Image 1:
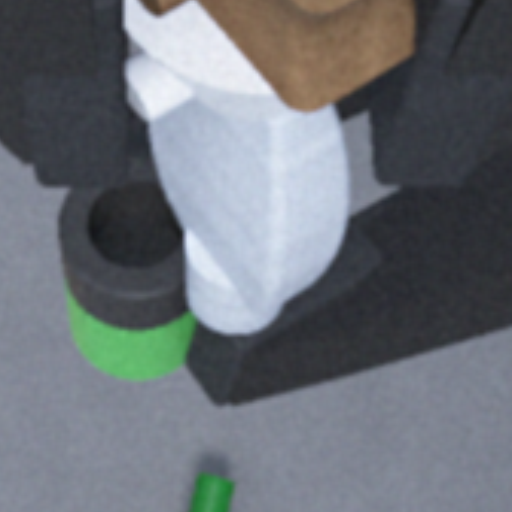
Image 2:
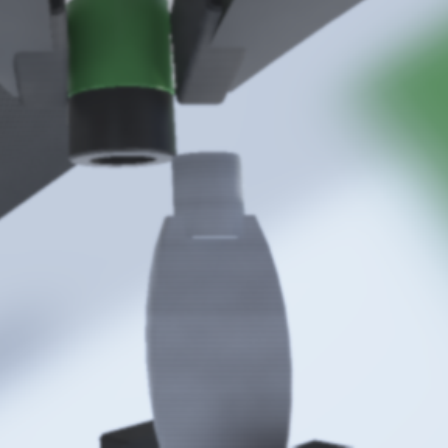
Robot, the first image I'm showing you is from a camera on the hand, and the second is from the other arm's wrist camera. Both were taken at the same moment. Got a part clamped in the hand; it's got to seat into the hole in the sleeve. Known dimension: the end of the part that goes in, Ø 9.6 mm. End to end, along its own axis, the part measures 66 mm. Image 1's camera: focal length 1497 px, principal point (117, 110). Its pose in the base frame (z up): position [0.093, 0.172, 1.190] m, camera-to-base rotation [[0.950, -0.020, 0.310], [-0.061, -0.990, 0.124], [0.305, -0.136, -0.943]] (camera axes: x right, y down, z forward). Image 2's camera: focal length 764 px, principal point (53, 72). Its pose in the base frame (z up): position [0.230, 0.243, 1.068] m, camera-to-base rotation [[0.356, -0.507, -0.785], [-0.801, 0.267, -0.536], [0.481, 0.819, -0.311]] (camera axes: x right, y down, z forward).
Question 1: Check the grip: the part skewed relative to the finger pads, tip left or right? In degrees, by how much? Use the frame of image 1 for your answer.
right, 1°
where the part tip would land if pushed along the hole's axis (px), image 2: (205, 154)
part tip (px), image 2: (205, 156)
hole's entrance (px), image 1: (136, 223)
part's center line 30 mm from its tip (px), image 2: (218, 386)
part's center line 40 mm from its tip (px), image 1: (252, 75)
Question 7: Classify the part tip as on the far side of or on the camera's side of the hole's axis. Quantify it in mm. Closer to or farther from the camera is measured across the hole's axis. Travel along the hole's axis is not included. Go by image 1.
camera's side, 6.7 mm
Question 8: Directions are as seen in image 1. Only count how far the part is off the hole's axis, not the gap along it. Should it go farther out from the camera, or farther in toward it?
Farther out from the camera, 6.7 mm.
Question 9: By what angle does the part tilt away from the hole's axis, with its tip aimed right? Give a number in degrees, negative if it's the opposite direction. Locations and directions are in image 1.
1
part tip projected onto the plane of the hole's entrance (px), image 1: (235, 290)
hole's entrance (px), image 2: (122, 160)
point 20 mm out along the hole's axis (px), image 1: (133, 125)
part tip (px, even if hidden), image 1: (235, 289)
